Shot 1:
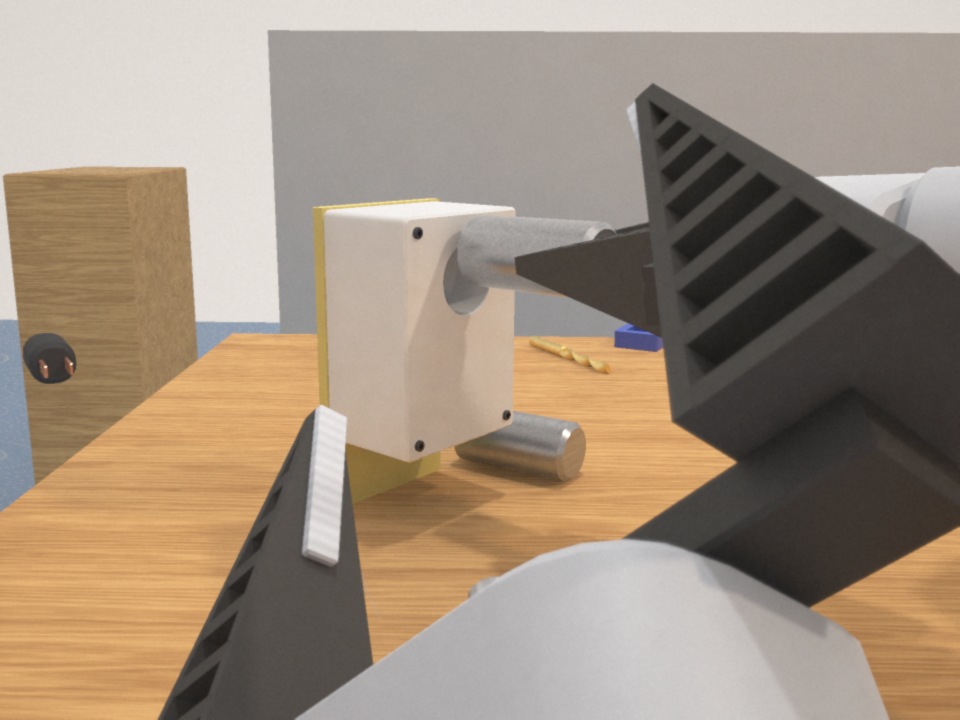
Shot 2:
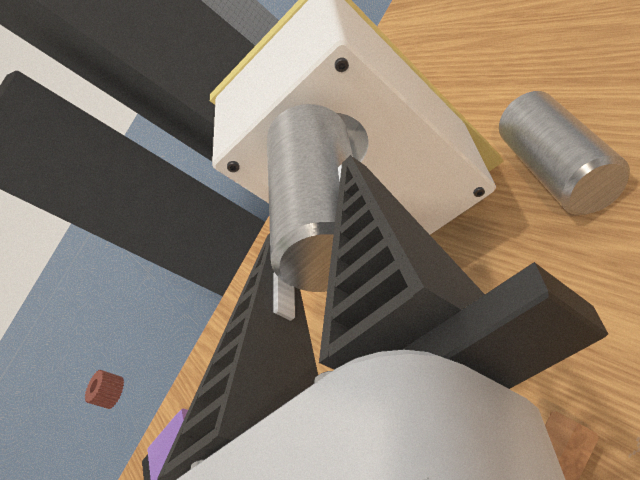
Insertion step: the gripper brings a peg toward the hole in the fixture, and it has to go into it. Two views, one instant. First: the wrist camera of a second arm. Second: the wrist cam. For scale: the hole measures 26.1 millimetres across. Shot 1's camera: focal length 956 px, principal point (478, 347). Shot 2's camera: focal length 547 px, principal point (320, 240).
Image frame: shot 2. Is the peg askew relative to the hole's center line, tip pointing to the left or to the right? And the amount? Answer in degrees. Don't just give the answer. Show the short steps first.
Tip at (307, 135)
50 mm back along its center line: (321, 255)
If it were straight, that would be at (325, 255)
The difference has a component of 3.2 px to the left
At about 4.09 px/mm, that's 3.2 / 4.09 = 0.8 mm
Its rear end leans asin(0.8 / 50) = 1° that way, so its tip points to the right
So: right, 1°
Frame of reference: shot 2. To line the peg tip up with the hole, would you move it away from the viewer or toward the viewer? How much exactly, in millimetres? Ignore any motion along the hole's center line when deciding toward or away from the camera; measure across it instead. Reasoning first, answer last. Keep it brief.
Shot 2: tip at (307, 135), hole at (328, 147)
Shot 1: tip at (476, 250), hole at (467, 279)
Let g be the gap along the axis, d the offset away from shot 2's camera, and s the offset to the right in shot 2
s ≈ -6.1 mm
In shot 2 it looks -4.6 mm out along the axis: 0.6 g + 0.8 d + 0.02 s = -4.6
In shot 1 it looks 1.8 mm out along the axis: 0.76 g - 0.27 d + 0.58 s = 1.8
Solving: g = 4.0 mm, d = -8.6 mm
So: away, 8.6 mm
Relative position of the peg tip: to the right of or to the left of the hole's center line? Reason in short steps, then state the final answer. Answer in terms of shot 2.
Tip at (307, 135), hole at (328, 147)
Gap along the axis ≈ 3.9 mm
Pushed straight in, it lands at (305, 128)
Its miss has a component of 19.3 px to the left
Scale that way ≈ 3.15 px/mm
Offset = 19.3 / 3.15 = 6.1 mm
So: left
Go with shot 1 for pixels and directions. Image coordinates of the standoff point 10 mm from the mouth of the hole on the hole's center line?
(489, 282)
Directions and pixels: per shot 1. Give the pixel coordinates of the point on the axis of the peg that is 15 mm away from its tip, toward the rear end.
(510, 253)
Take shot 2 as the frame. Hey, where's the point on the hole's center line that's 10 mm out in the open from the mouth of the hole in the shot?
(332, 166)
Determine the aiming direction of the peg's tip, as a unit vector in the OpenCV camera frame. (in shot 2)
[-0.09, -0.71, 0.69]
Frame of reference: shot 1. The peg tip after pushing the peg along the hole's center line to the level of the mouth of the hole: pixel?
(468, 249)
